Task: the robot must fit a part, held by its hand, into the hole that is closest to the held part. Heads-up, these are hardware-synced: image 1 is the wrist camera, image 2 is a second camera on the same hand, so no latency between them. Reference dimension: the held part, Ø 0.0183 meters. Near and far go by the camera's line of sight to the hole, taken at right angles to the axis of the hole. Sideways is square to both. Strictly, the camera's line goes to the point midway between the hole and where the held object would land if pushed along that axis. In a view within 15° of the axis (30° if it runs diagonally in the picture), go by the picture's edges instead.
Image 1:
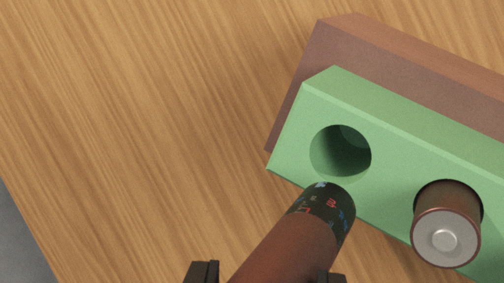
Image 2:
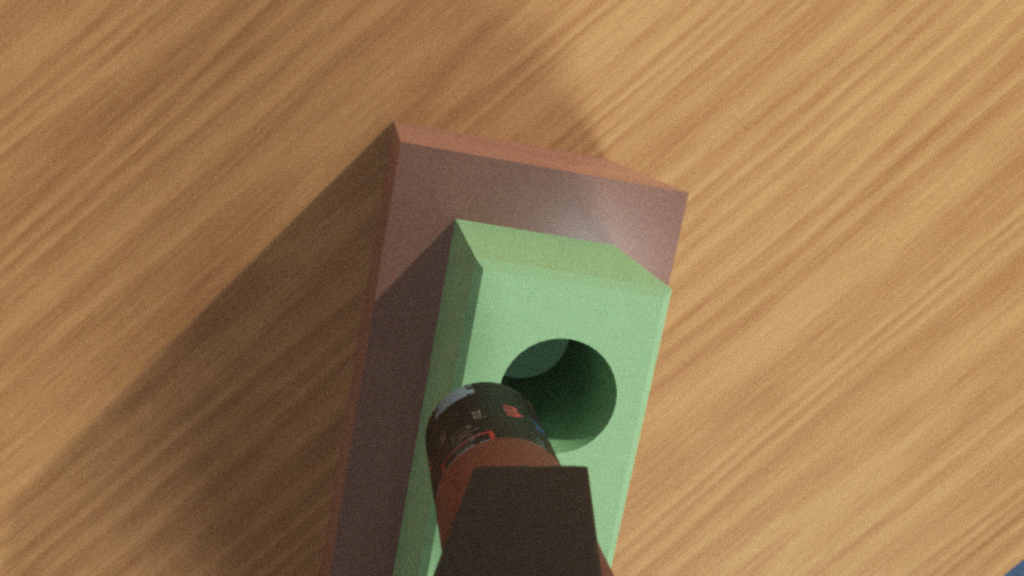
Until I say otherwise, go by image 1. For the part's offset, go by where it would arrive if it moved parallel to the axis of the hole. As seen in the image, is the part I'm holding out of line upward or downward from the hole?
downward
